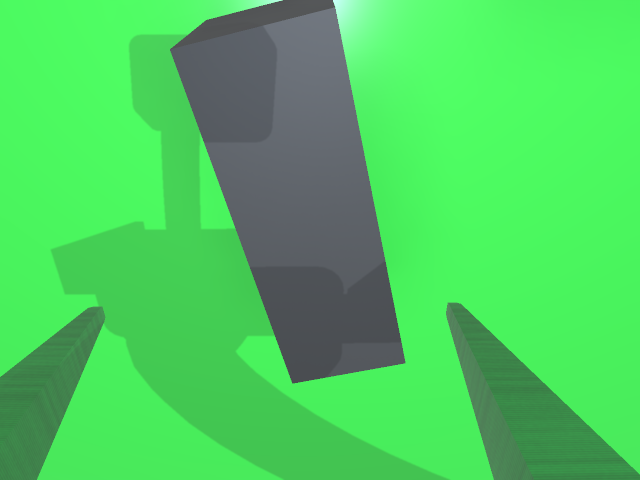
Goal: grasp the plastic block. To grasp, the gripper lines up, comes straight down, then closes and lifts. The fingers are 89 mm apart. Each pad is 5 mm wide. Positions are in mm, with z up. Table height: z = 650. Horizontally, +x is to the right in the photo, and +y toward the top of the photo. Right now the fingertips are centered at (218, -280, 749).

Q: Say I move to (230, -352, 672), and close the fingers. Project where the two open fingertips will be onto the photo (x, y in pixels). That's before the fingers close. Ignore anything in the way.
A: (220, 327) and (412, 325)

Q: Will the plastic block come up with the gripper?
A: No.

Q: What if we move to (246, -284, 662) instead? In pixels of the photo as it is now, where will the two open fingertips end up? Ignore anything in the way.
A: (246, 182) and (463, 181)

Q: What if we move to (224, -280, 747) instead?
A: (126, 308) and (466, 304)

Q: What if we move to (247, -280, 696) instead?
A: (238, 215) and (492, 213)

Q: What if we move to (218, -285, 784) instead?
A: (48, 441) and (484, 435)

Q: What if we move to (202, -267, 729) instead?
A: (58, 229) and (379, 227)

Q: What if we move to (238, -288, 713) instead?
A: (206, 260) and (476, 258)

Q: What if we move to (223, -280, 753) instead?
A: (116, 323) and (469, 319)
